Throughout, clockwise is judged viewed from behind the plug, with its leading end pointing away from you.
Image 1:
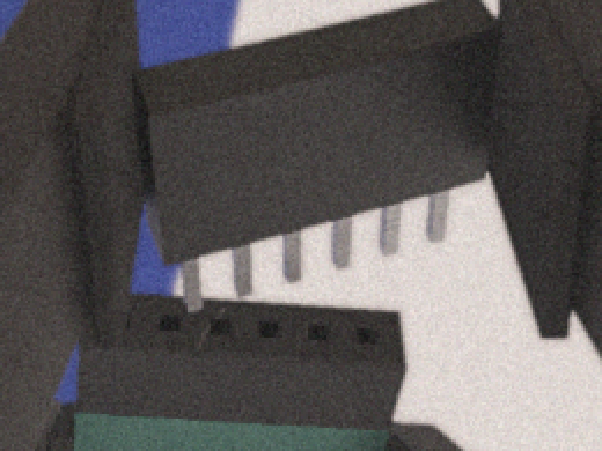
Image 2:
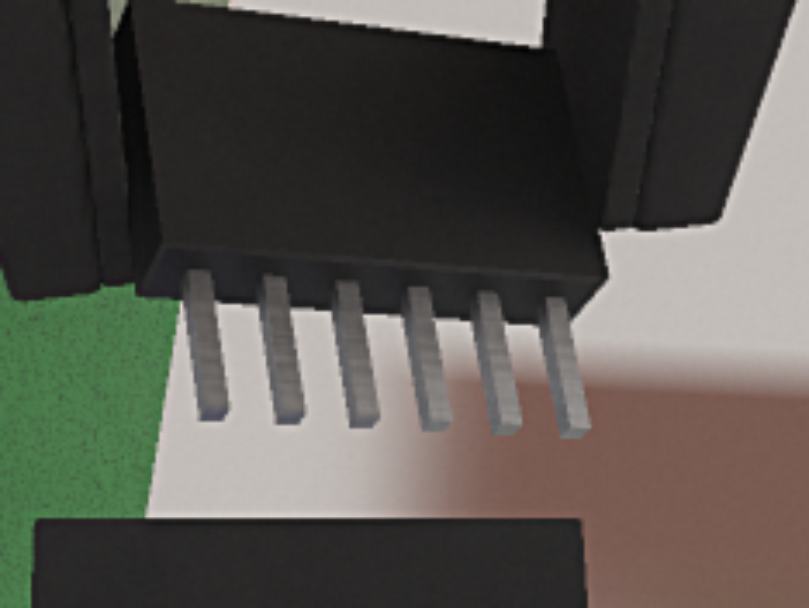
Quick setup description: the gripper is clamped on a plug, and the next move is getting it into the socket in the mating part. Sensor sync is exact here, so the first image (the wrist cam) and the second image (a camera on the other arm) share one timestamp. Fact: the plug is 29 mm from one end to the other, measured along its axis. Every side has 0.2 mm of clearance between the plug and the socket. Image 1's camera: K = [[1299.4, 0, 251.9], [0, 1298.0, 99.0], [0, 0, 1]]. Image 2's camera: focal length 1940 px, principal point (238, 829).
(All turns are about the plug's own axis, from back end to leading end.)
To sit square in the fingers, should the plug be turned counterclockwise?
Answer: no
